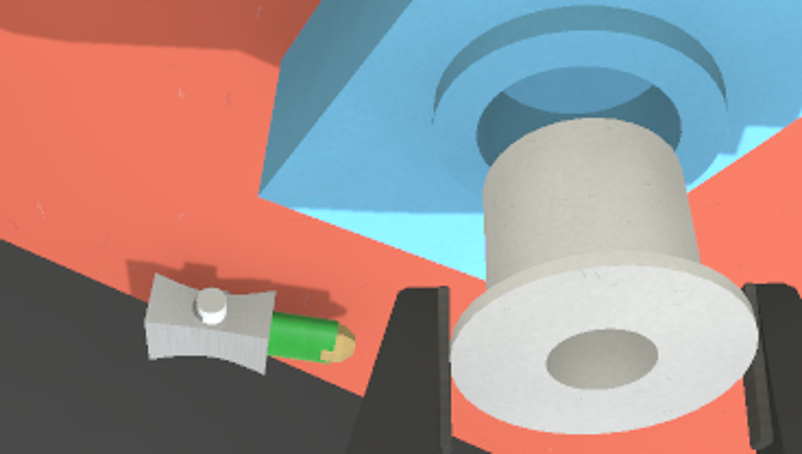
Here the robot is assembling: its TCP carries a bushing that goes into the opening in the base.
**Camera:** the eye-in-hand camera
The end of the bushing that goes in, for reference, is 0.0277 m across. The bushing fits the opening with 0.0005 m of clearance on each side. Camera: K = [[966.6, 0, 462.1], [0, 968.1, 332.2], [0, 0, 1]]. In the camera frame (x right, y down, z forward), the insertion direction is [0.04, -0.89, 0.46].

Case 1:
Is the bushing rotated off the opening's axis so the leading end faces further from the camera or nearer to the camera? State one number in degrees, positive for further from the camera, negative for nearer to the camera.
7
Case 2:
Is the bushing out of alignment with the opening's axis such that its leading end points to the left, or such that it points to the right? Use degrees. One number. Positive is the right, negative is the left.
-4
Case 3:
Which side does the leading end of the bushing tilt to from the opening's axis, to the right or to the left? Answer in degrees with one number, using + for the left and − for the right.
4
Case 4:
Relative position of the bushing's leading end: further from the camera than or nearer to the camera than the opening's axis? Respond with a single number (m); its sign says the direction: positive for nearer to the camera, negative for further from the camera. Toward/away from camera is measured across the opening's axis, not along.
-0.0021
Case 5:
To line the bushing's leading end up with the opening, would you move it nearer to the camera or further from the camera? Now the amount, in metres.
0.0021 m nearer
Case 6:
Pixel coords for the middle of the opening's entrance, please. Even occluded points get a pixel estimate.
x=577, y=138
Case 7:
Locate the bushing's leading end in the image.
x=582, y=192
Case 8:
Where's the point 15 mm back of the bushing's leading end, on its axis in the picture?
x=592, y=278
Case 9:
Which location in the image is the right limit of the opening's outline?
x=681, y=133
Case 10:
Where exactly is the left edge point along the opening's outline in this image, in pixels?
x=476, y=142
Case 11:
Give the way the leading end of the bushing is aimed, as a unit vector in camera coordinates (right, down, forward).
[-0.02, -0.82, 0.57]
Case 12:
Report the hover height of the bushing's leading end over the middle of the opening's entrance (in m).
0.0079
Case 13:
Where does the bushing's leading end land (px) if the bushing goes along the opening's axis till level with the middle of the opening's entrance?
x=581, y=147
